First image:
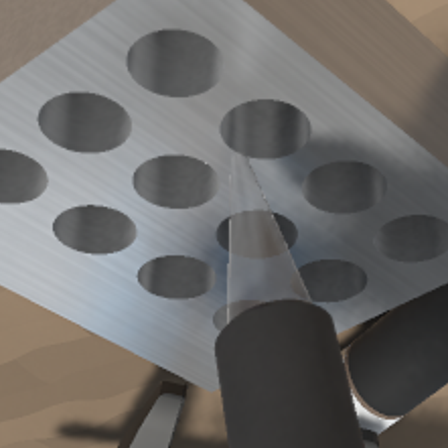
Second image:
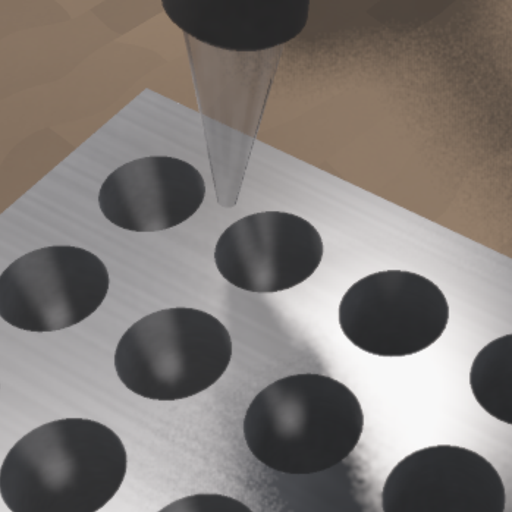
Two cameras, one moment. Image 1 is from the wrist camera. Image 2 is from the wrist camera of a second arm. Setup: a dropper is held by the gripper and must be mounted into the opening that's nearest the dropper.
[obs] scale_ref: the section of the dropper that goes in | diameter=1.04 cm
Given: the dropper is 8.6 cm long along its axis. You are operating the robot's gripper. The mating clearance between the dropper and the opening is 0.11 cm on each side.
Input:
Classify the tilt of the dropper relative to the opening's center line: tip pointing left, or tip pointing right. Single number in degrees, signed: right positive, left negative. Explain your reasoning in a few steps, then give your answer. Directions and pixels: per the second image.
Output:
Tip at (226, 201)
20 mm back along its center line: (233, 52)
If it were straight, that would be at (193, 56)
The difference has a component of 40.1 px right
At about 10.47 px/mm, that's 40.1 / 10.47 = 3.8 mm
Its tail end leans asin(3.8 / 20) = 11° that way, so its tip points left
Answer: -11

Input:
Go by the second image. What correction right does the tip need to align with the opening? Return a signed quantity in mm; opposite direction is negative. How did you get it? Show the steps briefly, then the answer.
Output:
Tip at (226, 201), opening at (269, 250)
Gap along the axis ≈ 6.7 mm
Pushed straight in, it lands at (236, 241)
Its miss has a component of 30.2 px left
Scale that way ≈ 8.75 px/mm
Offset = 30.2 / 8.75 = 3.5 mm
Answer: 3.5

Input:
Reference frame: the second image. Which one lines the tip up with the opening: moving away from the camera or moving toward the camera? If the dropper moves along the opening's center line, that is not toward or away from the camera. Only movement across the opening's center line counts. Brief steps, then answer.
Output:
The second image: tip at (226, 201), opening at (269, 250)
The first image: tip at (238, 157), opening at (265, 130)
Let g be the gap along the axis, d the offset away from the second image's camera, and s the offset to the right in the second image
s ≈ -3.4 mm
In the second image it looks 6.2 mm out along the axis: 0.67 g + 0.74 d + 0.01 s = 6.2
In the first image it looks 3.6 mm out along the axis: 0.76 g - 0.65 d + 0.02 s = 3.6
Solving: g = 6.8 mm, d = 2.3 mm
Answer: Toward

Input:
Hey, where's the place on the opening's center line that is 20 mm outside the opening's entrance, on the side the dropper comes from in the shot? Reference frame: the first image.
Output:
(262, 257)

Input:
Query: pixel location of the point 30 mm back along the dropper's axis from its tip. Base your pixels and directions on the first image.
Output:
(282, 375)

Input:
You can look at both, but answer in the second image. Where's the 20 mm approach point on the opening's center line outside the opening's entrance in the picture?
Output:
(243, 120)

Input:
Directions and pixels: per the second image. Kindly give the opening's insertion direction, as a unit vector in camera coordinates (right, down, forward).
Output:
[-0.05, 0.56, 0.83]

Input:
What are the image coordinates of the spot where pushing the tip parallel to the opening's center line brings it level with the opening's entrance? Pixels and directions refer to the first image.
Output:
(240, 118)
